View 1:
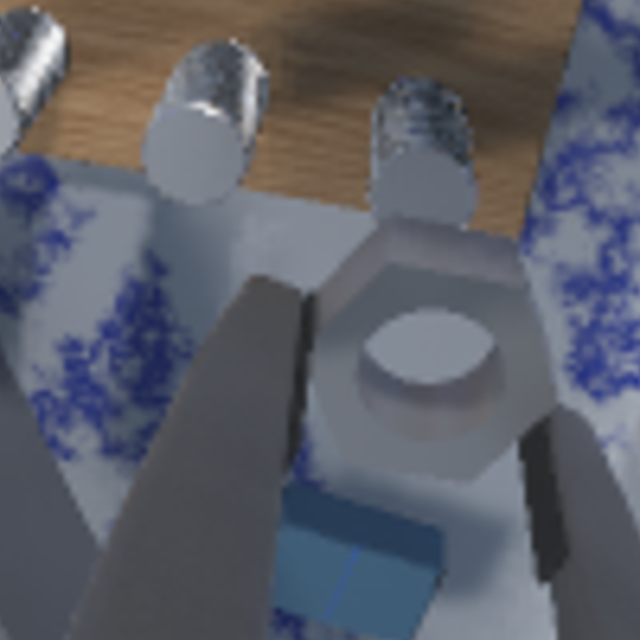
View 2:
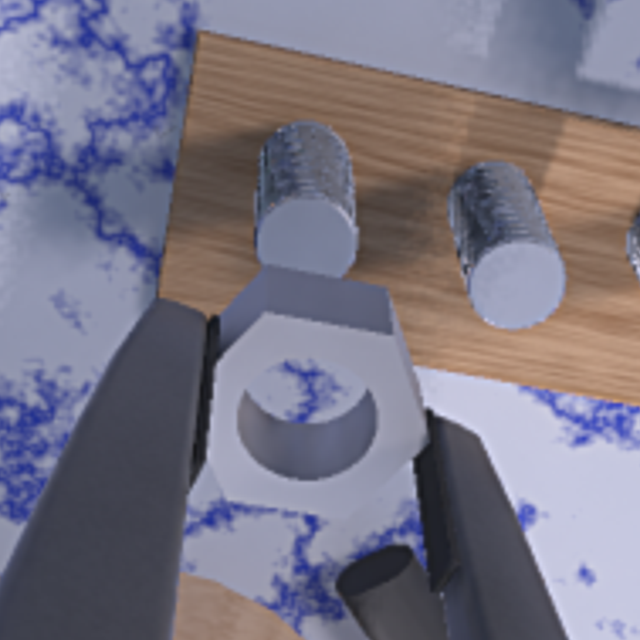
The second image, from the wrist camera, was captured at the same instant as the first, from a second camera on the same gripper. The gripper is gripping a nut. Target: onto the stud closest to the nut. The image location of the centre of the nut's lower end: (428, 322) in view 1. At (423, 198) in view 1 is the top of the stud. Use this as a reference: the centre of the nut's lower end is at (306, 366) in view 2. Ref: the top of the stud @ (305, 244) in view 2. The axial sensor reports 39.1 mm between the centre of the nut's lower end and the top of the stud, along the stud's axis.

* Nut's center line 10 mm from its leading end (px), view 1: (430, 362)
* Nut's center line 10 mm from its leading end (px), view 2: (307, 405)
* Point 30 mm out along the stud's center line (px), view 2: (306, 334)
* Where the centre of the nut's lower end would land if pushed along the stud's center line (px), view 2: (306, 243)
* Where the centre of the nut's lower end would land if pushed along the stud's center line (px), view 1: (422, 199)
